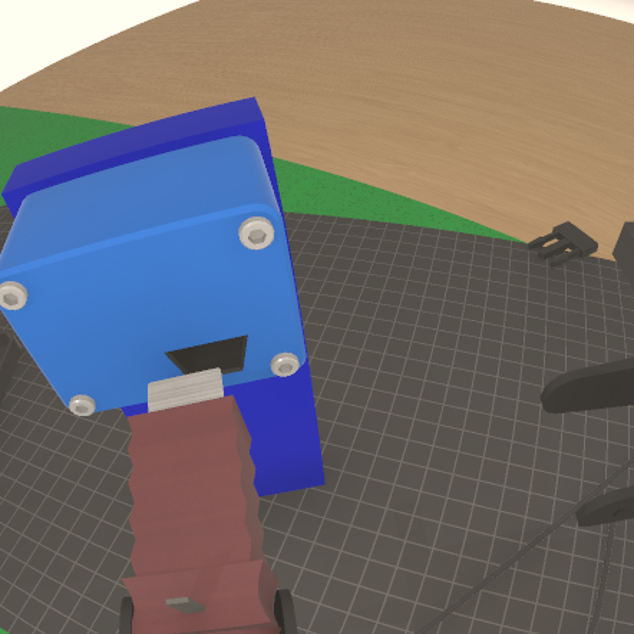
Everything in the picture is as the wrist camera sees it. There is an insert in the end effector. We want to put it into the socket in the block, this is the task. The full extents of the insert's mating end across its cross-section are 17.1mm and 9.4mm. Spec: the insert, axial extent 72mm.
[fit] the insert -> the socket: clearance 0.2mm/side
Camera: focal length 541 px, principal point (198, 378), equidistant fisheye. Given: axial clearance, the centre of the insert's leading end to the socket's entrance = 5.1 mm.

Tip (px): (189, 385)
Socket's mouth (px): (211, 360)
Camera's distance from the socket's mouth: 12.6 cm
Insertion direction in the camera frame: [-0.04, -0.74, 0.67]
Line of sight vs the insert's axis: 56.6°
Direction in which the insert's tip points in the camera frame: [-0.08, -0.83, 0.56]
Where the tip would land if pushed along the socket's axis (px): (188, 369)
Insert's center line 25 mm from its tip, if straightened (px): (193, 478)
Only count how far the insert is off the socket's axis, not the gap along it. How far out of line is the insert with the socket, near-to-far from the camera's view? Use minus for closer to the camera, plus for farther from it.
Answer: +2.6 mm
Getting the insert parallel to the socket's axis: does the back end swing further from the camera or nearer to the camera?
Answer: Nearer
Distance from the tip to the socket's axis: 6.0 mm
